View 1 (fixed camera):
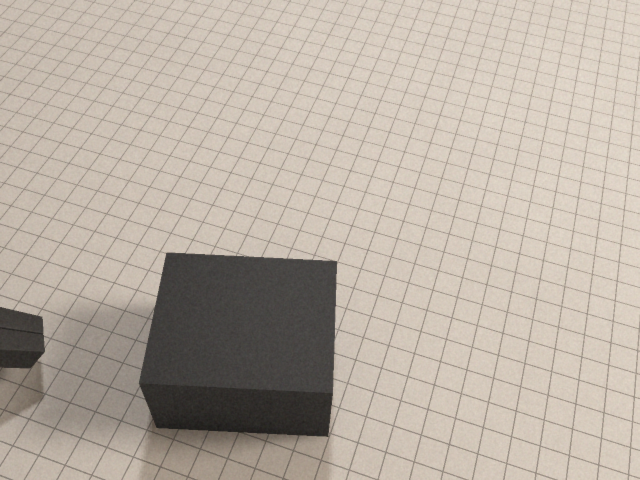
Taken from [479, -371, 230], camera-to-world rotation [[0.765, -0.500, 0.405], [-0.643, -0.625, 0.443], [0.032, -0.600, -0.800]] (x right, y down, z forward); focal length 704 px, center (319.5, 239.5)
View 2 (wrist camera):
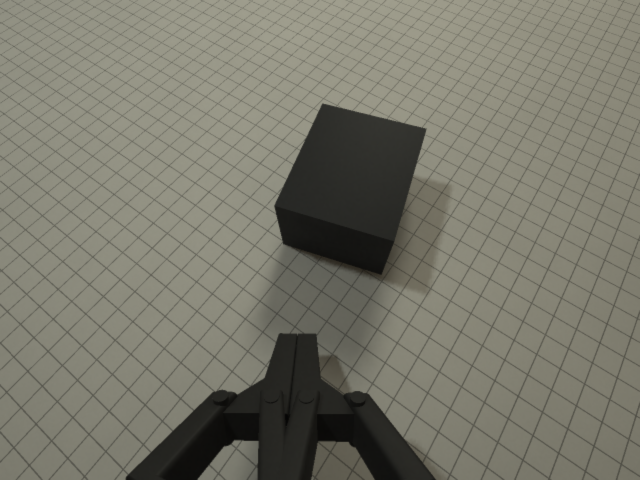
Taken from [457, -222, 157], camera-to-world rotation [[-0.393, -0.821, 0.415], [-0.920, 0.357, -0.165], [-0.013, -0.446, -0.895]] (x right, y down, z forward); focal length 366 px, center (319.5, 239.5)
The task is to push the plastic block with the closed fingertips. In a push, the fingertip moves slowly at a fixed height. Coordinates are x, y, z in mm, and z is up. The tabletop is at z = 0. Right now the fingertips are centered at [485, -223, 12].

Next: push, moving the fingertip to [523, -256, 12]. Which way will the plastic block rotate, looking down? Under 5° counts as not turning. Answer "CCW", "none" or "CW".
none
